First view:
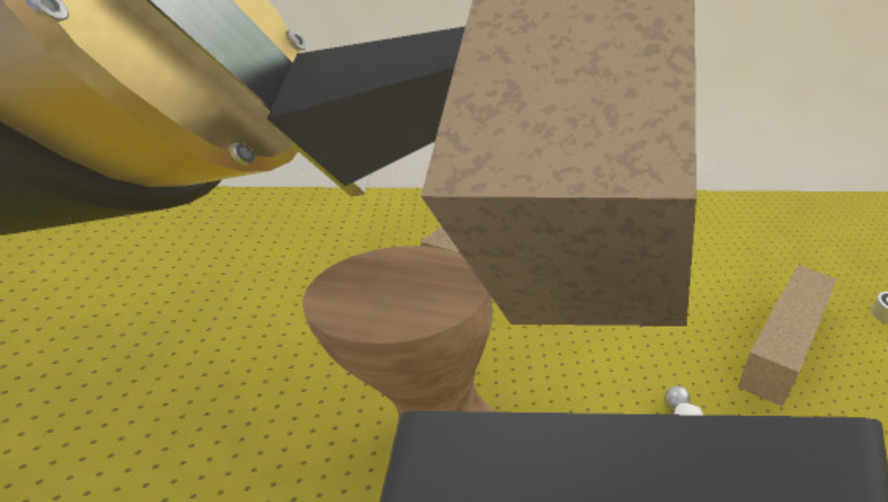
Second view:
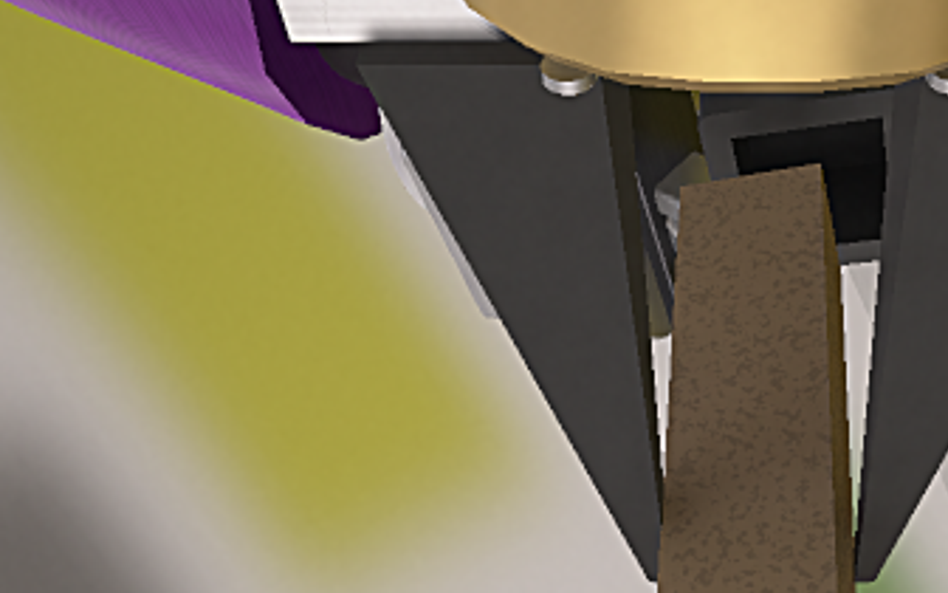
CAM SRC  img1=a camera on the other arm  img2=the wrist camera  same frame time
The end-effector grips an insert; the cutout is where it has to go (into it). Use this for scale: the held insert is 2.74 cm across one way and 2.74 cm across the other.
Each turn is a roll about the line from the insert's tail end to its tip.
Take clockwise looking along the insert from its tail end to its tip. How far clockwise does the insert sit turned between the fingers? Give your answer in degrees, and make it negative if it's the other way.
-11
